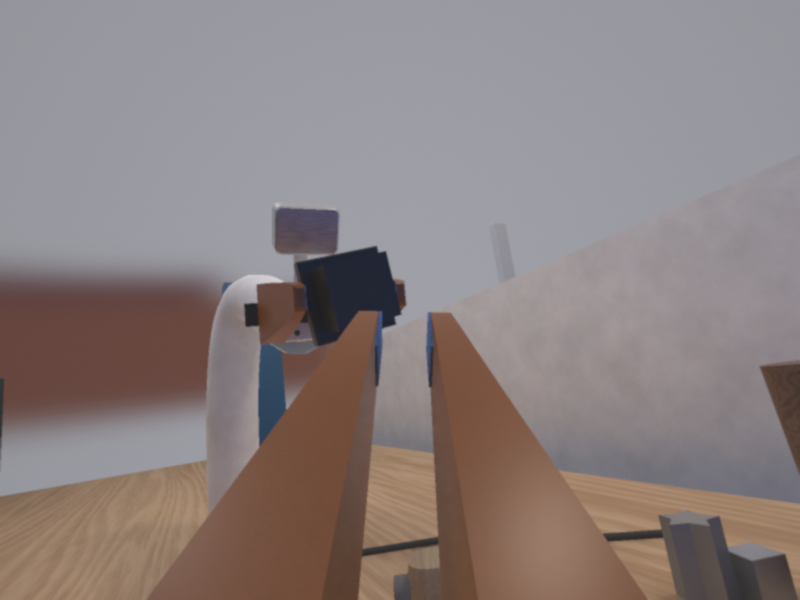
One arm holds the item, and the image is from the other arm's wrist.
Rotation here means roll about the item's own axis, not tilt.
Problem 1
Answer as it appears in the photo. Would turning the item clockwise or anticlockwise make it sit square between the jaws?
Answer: clockwise

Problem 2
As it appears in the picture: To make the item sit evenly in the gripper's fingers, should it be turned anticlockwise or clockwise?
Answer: clockwise
